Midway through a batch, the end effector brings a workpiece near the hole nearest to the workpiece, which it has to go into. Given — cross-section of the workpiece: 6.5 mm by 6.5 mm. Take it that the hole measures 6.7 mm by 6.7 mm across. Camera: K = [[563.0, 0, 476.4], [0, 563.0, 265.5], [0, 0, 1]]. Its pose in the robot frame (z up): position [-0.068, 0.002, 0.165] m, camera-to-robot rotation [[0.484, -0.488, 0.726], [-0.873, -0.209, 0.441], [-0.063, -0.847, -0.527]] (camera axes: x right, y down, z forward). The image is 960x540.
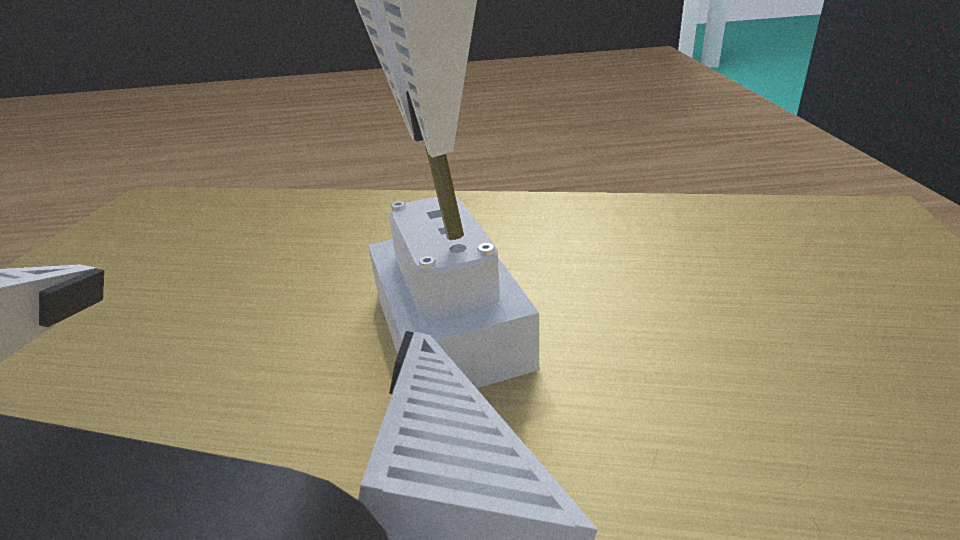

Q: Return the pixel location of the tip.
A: (455, 237)
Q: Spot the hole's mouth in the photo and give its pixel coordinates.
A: (457, 248)
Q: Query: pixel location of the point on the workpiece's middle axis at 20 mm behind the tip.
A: (444, 188)
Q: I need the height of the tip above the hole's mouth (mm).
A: 4.0
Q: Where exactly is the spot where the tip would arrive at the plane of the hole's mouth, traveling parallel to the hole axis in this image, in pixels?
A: (456, 246)
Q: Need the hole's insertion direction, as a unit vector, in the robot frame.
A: [0.00, 0.00, -1.00]
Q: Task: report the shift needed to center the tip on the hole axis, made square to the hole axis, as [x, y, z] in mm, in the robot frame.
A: [-1.0, -1.2, 0.0]
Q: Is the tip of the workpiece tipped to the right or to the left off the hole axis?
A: Right
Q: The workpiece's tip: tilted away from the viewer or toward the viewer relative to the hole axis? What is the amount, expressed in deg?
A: 15° toward
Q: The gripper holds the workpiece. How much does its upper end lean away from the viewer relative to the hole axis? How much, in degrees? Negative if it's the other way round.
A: 15
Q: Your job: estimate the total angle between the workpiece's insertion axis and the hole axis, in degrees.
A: 17
